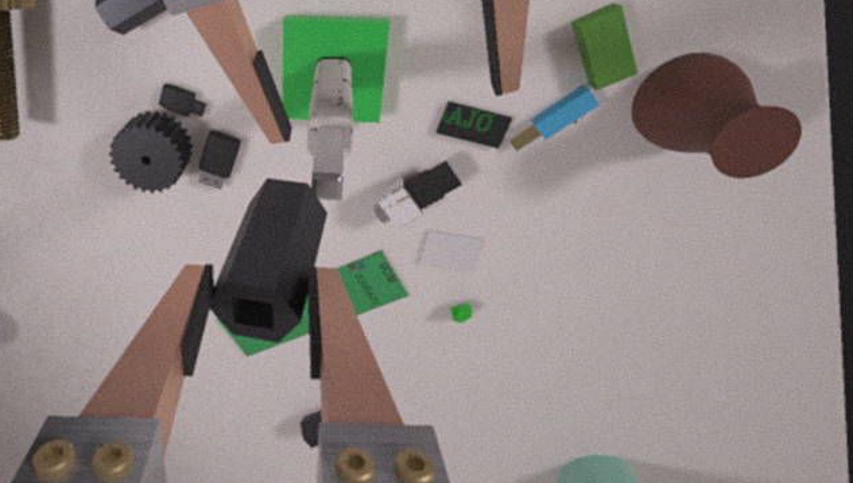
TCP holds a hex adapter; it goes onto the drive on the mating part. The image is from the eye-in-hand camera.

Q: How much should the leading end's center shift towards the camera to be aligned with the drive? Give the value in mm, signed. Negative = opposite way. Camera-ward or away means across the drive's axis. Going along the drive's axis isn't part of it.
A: +1.1

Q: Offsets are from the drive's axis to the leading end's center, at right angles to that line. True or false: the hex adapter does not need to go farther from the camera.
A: True

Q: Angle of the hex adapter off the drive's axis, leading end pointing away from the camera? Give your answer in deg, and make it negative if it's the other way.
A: -11.3

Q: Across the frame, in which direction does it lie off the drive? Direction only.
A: left

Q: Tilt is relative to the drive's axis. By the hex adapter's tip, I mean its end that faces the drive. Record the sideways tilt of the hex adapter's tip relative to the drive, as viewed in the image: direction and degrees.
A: Right, 6.5°
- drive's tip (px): (326, 189)
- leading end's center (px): (288, 206)
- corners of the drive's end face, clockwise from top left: (314, 177), (340, 178), (339, 201), (313, 199)
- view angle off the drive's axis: 28.9°
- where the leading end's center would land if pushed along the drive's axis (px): (291, 188)
